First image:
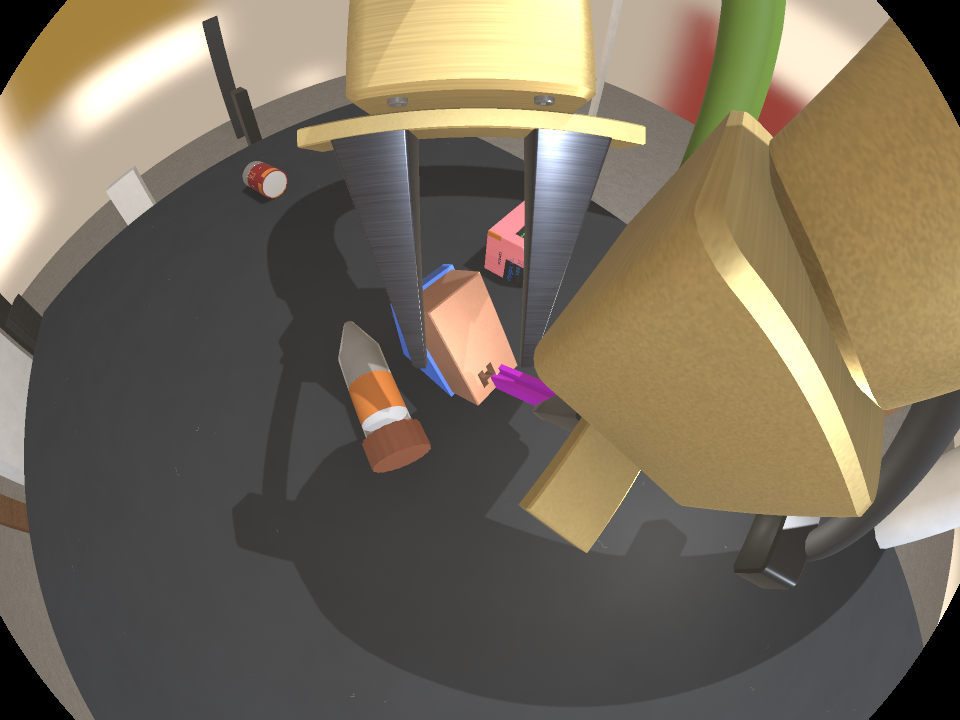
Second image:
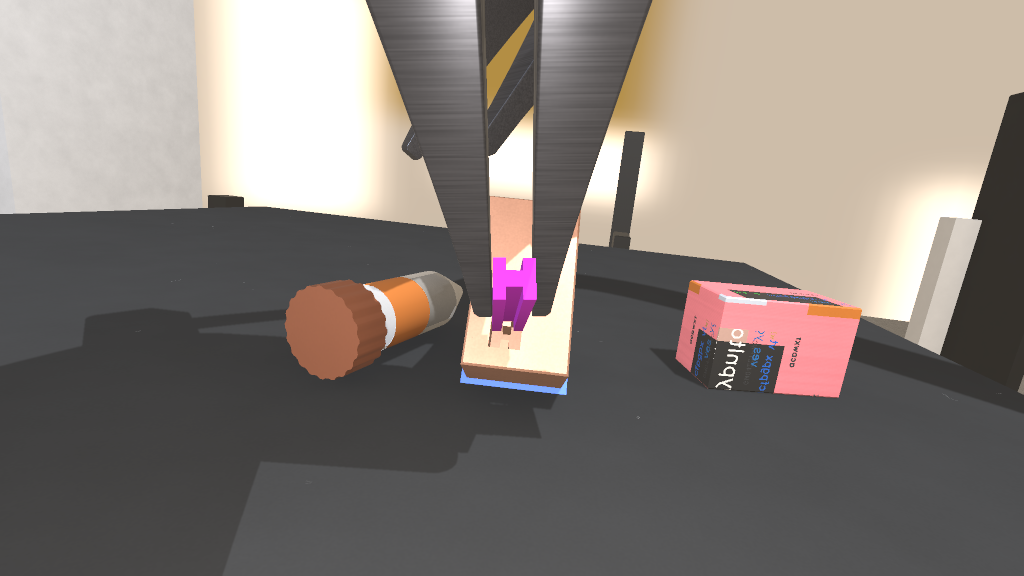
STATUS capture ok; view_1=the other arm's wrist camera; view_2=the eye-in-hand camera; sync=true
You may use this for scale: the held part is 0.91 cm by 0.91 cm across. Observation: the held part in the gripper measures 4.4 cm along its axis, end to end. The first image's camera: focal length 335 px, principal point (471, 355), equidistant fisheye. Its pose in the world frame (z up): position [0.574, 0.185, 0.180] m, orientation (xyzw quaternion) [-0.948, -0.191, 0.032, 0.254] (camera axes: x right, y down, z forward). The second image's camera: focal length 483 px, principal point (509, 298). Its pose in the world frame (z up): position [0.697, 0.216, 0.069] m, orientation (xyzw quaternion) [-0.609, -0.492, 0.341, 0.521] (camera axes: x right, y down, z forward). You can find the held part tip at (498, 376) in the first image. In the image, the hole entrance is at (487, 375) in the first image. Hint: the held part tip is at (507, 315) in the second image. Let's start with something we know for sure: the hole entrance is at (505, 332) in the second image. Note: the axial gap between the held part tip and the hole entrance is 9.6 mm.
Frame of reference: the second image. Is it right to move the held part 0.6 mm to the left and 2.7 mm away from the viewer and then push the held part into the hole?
Not yet. That move goes the wrong way. Tilt the held part's back end 2° to the left and 7° away from the viewer, pivoting on its tip. Roll it 7° clockwise, as seen from its back end. Shift the held part 0.6 mm to the left and 2.7 mm toward the viewer. Then slide it straight in.
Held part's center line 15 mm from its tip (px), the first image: (523, 386)
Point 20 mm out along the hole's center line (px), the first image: (515, 386)
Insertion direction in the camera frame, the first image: [-0.64, -0.24, 0.73]
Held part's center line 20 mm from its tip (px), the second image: (510, 301)
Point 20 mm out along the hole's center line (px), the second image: (505, 313)
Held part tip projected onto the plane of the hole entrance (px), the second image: (507, 324)
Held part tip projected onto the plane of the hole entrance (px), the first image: (485, 371)
